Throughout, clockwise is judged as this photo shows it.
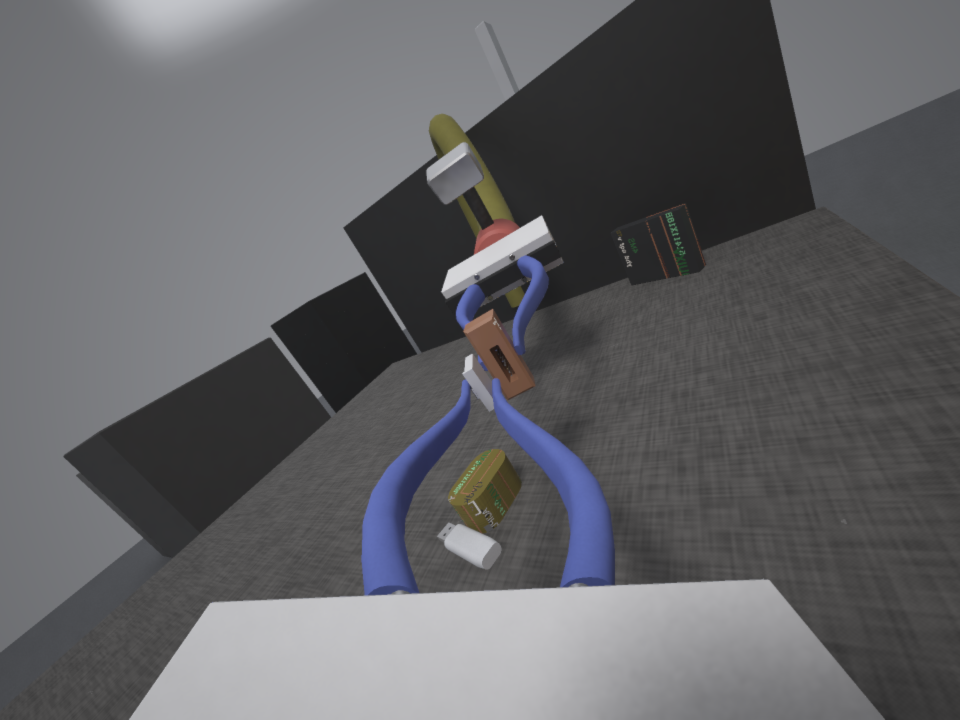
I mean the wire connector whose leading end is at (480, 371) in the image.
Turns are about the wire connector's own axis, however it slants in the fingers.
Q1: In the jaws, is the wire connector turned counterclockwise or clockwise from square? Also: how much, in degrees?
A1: Counterclockwise, 30°
